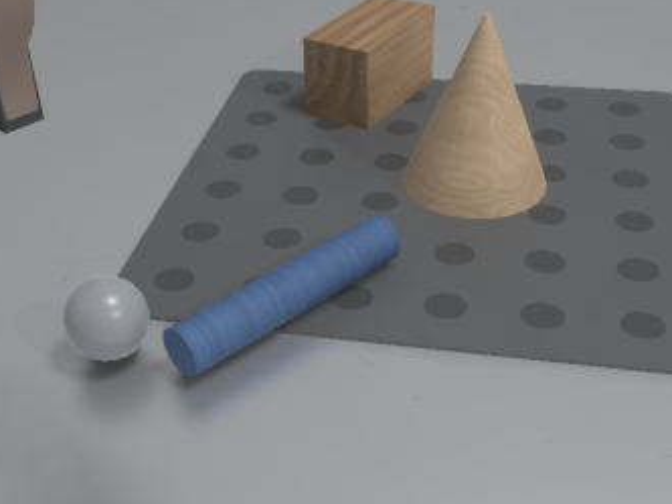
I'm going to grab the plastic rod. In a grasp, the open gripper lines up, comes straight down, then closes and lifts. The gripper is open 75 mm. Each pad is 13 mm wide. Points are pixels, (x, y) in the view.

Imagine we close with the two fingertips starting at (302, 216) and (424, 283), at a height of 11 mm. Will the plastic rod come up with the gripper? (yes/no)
yes
